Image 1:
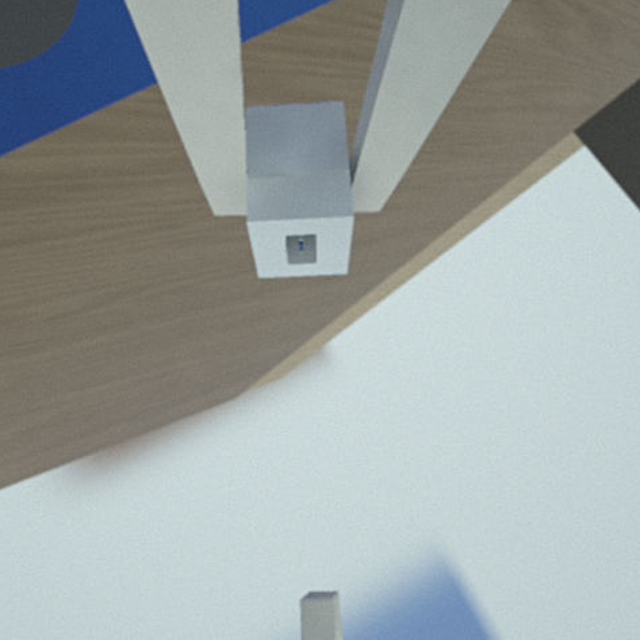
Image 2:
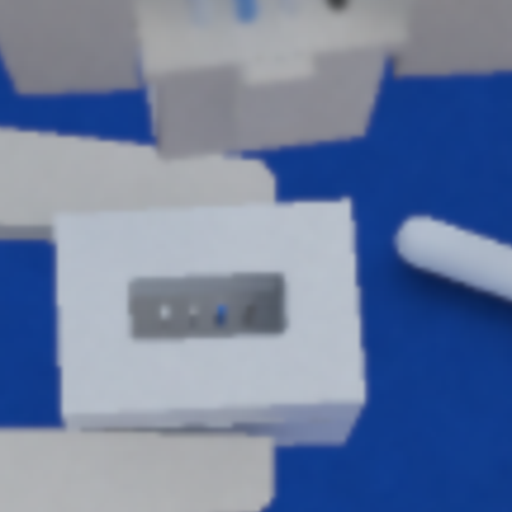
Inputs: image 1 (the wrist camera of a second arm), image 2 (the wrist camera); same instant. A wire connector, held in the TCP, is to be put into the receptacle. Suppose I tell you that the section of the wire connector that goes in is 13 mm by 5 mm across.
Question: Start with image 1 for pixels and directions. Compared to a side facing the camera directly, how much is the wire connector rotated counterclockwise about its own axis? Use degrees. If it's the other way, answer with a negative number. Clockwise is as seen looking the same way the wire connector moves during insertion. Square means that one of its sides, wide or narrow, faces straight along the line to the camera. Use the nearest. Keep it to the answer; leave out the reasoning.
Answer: 5
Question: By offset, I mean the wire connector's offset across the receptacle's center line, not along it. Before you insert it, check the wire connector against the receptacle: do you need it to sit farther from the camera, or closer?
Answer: Closer
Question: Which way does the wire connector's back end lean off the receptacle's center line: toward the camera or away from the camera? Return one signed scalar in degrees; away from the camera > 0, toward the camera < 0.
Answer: 0
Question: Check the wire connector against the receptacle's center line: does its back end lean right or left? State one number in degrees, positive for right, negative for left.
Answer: 0
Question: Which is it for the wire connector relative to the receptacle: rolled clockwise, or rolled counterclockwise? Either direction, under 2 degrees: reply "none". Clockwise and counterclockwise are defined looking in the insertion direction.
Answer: Counterclockwise
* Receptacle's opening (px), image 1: x=301, y=250
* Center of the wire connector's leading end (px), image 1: x=320, y=594
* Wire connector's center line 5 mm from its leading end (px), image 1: x=322, y=633
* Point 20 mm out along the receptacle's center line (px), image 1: x=306, y=356
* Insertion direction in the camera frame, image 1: [-0.02, -0.90, 0.43]
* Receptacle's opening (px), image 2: x=207, y=306
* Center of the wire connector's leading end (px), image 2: x=256, y=112
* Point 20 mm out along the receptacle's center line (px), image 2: x=211, y=251
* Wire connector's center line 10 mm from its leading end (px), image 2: x=263, y=60
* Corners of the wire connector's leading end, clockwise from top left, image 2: x=148, y=88, x=353, y=61, x=366, y=136, x=158, y=163
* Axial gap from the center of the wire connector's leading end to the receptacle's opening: 55.8 mm
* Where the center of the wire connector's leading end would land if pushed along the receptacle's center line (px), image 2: x=233, y=303
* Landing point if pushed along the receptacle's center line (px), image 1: x=302, y=254
